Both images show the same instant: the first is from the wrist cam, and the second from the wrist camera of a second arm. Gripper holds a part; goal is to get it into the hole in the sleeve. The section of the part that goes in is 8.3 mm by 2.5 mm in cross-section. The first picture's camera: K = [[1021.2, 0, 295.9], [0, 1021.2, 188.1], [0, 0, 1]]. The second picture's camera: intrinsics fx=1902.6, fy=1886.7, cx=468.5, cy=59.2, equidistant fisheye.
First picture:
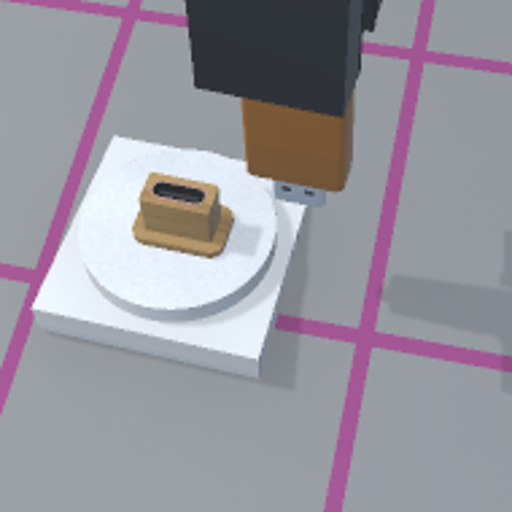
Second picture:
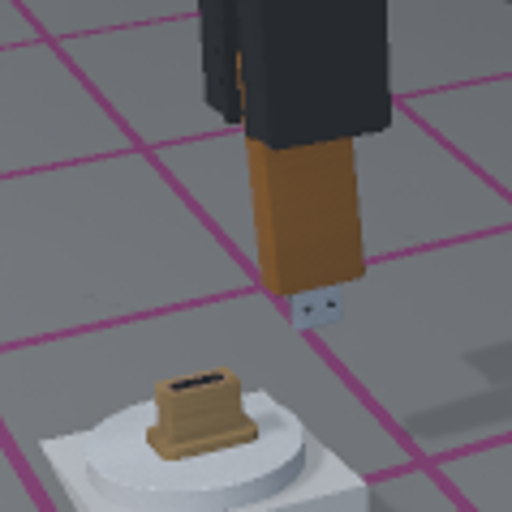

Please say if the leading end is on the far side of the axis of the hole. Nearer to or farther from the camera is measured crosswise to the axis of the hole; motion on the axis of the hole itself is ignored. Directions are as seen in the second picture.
Yes
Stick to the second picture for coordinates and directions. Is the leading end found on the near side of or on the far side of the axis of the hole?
Far side
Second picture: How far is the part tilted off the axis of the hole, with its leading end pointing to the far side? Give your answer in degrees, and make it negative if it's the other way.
-1
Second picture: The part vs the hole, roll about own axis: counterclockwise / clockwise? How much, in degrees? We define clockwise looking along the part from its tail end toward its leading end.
Clockwise, 1 degree
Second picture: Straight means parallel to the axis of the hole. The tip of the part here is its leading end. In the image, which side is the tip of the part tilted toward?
Right
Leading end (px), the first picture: (300, 198)
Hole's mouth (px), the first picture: (178, 192)
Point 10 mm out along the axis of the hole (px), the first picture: (172, 153)
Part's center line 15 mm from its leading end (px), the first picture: (298, 132)
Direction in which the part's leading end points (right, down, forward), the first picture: [0.02, 0.65, 0.76]
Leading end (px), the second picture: (318, 324)
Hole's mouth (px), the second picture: (197, 382)
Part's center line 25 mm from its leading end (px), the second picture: (302, 169)
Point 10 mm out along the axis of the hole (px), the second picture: (191, 321)
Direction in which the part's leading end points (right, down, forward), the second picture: [0.07, 0.97, 0.25]
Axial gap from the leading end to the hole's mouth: 4.9 mm
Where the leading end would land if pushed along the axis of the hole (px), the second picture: (320, 353)
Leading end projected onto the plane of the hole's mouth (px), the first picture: (300, 217)
